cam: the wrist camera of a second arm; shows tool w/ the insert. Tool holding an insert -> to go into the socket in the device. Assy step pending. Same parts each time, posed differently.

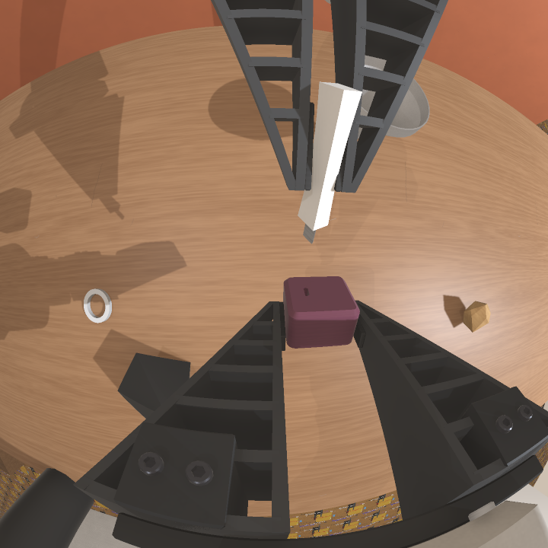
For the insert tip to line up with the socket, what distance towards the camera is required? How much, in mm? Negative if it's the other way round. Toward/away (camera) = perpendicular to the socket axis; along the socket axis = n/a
0.8
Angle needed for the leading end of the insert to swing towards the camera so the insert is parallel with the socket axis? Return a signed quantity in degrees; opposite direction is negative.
20
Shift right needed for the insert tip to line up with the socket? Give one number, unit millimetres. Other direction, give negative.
0.9
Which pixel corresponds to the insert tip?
[308, 239]
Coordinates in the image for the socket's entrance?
[306, 291]
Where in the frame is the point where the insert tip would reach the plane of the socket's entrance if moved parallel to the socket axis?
[304, 290]
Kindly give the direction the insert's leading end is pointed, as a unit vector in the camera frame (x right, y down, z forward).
[-0.07, 0.61, 0.79]

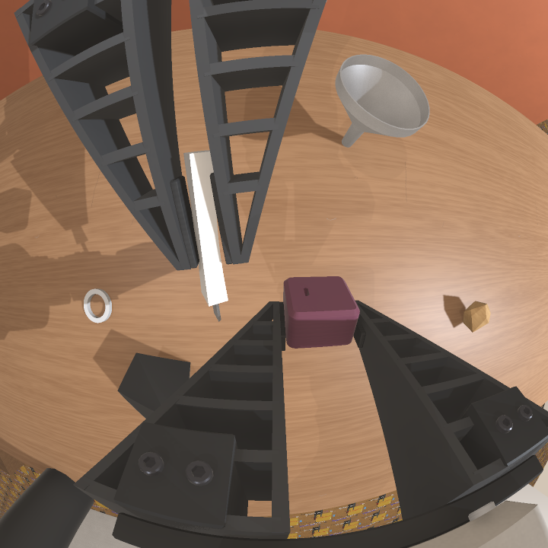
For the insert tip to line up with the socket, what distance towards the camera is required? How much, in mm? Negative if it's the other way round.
-15.0
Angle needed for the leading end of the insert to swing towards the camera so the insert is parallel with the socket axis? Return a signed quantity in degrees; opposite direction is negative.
0
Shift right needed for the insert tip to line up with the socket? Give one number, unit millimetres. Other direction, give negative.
30.2
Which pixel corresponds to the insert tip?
[217, 317]
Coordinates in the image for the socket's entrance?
[306, 291]
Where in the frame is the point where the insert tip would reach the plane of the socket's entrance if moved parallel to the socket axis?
[218, 320]
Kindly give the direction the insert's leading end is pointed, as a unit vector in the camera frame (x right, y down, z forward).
[-0.01, 0.85, 0.52]

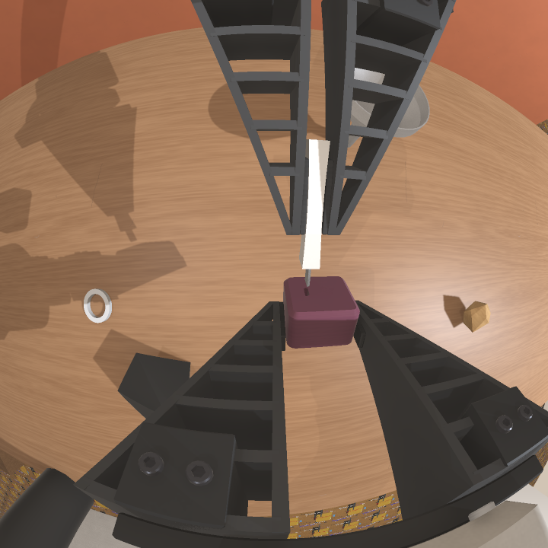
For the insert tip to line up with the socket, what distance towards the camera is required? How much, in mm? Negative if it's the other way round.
0.0
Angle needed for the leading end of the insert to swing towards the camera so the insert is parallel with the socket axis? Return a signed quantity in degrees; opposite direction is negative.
0
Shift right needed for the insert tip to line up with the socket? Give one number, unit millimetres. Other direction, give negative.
0.0
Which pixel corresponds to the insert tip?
[307, 283]
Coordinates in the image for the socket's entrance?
[306, 291]
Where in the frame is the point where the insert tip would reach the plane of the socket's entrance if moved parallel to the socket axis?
[306, 291]
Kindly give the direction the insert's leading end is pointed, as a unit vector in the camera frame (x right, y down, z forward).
[-0.01, 0.86, 0.52]

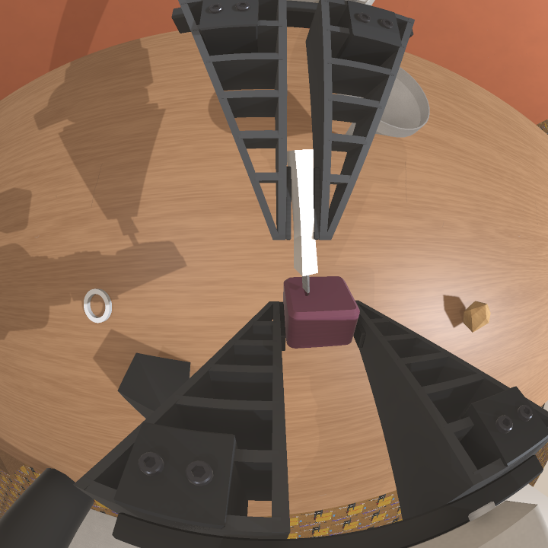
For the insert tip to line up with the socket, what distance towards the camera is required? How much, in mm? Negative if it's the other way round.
0.2
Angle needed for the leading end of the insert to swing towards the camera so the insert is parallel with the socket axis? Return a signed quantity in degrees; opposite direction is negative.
-4
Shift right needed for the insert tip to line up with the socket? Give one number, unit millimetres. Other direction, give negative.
0.1
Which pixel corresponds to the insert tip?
[306, 290]
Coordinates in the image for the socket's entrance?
[306, 291]
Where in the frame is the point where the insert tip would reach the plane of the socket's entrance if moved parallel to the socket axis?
[306, 291]
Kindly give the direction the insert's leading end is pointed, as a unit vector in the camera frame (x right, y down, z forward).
[0.09, 0.90, 0.43]

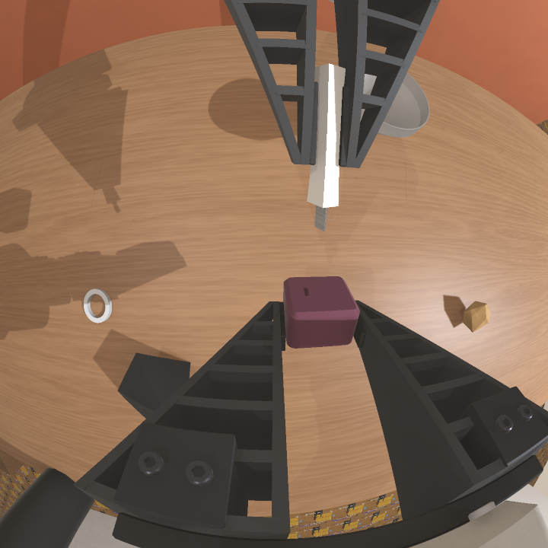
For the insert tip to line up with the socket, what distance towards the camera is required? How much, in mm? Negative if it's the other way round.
-2.0
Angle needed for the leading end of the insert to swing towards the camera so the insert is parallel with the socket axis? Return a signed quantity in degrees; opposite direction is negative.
0
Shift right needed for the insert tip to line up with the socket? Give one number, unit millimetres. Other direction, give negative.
-2.7
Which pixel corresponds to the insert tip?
[320, 228]
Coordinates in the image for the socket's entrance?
[306, 291]
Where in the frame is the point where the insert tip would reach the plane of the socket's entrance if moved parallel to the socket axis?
[313, 295]
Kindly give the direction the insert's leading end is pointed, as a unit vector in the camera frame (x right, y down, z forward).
[-0.01, 0.86, 0.51]

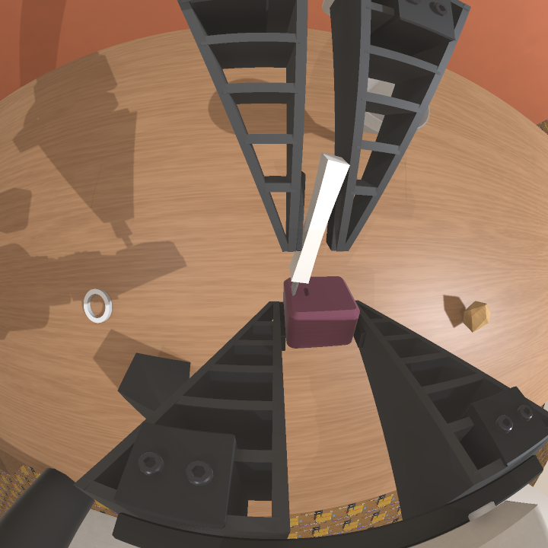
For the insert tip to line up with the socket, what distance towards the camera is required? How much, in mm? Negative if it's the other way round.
-1.3
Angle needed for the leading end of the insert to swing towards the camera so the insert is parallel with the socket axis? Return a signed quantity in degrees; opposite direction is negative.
8
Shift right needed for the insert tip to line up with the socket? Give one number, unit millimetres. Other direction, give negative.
4.9
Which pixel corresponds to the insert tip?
[293, 291]
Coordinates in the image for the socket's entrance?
[306, 291]
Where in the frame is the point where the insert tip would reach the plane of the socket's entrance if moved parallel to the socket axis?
[292, 292]
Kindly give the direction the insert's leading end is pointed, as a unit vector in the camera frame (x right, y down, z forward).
[-0.19, 0.75, 0.64]
